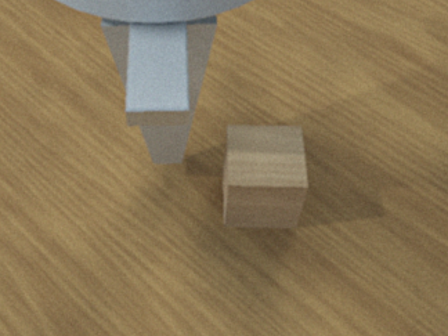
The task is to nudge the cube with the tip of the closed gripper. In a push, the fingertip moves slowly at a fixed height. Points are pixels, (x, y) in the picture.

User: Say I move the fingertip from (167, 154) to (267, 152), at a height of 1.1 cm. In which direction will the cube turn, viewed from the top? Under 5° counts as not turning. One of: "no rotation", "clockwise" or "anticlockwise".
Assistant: clockwise
